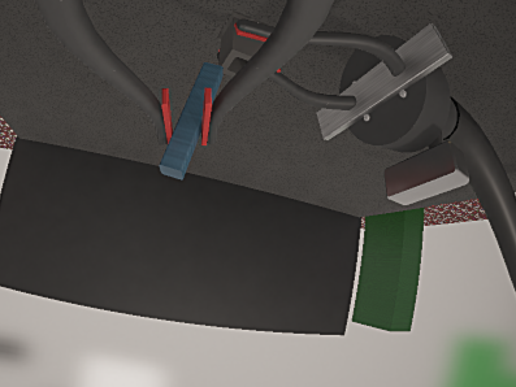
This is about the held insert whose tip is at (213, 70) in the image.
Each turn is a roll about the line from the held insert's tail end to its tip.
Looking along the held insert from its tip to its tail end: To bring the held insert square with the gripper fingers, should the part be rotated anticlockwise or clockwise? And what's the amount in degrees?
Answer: anticlockwise, 2°
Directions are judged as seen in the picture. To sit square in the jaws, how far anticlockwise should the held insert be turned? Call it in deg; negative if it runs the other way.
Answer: -2
